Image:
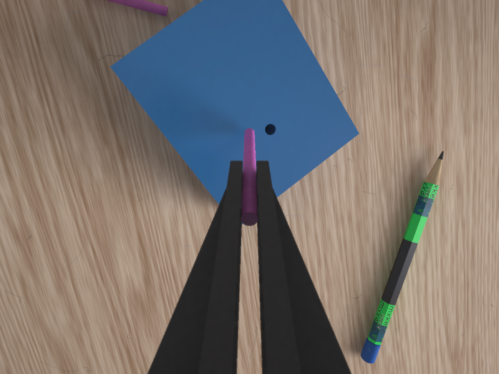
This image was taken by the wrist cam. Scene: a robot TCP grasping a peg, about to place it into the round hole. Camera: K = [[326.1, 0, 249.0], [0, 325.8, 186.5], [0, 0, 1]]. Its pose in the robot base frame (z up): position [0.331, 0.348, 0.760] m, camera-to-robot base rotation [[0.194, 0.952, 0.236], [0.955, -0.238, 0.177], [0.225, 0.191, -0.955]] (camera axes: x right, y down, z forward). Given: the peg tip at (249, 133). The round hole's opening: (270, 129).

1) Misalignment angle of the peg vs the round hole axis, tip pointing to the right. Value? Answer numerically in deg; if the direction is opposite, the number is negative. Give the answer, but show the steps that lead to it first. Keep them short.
Tip at (249, 133)
50 mm back along its center line: (249, 196)
If it were straight, that would be at (293, 139)
The difference has a component of 39.2 px to the left
At about 3.66 px/mm, that's 39.2 / 3.66 = 10.7 mm
Its rear end leans asin(10.7 / 50) = 12° that way, so its tip points to the right
So: 12

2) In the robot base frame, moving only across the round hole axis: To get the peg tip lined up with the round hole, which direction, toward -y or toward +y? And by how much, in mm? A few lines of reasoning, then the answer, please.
Move to the right ≈ 9.8 mm, along [0.20, 0.98, 0.00]
Move toward the bottom of the picture ≈ -1.3 mm, along [0.98, -0.20, 0.00]
y: 9.8 × 0.98 + -1.3 × -0.2 = 9.9 mm
So: +y, 9.9 mm

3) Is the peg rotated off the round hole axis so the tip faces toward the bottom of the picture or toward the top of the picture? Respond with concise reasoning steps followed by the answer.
Tip at (249, 133)
50 mm back along its center line: (249, 196)
If it were straight, that would be at (293, 139)
The difference has a component of 57.6 px toward the bottom of the picture
At about 3.78 px/mm, that's 57.6 / 3.78 = 15.2 mm
Its rear end leans asin(15.2 / 50) = 18° that way, so its tip points toward the top of the picture
So: up

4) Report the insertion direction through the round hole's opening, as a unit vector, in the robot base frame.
[0.00, 0.00, -1.00]

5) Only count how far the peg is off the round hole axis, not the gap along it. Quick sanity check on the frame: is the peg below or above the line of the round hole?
Below

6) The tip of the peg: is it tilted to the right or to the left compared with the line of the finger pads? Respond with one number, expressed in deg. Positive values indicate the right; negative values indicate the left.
0

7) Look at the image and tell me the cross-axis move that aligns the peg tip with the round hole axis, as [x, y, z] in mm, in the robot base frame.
[0.7, 9.9, 0.0]
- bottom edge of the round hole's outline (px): (270, 134)
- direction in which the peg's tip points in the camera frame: [0.00, -0.49, 0.87]
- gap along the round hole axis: 3.7 mm
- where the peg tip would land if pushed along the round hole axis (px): (247, 132)
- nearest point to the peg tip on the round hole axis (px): (272, 129)
